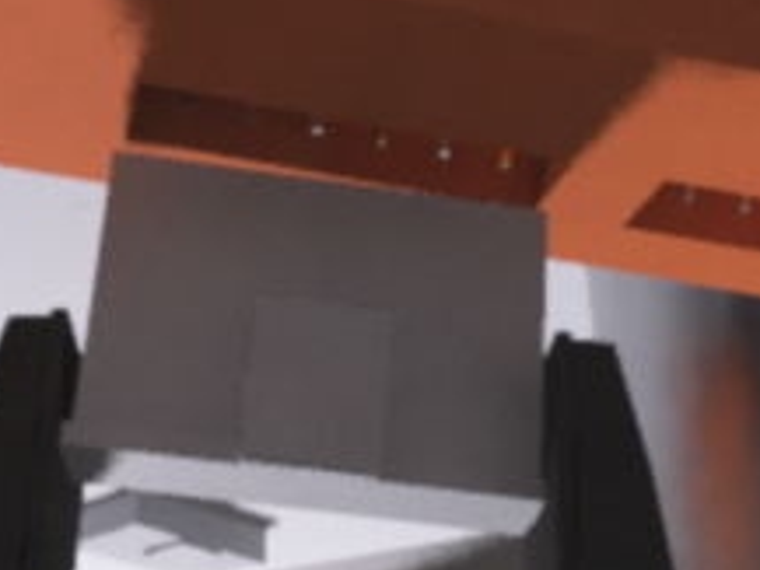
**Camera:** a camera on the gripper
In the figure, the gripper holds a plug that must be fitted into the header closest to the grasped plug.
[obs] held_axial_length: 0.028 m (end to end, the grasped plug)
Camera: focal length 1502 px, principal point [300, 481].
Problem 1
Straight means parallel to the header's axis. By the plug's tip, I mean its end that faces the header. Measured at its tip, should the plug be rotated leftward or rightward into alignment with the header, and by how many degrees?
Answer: Leftward, 2.2°
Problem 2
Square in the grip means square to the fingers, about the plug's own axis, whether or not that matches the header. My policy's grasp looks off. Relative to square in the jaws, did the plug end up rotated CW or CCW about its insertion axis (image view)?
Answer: CW
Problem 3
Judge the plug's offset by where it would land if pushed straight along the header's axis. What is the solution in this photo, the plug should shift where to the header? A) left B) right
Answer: B
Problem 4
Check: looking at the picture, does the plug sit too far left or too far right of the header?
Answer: Too far left
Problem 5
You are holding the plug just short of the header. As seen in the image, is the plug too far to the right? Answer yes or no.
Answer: No
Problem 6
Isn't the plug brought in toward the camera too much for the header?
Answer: No
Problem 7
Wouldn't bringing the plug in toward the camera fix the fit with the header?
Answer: Yes
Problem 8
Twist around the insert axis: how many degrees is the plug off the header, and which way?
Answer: 7.4°, counterclockwise
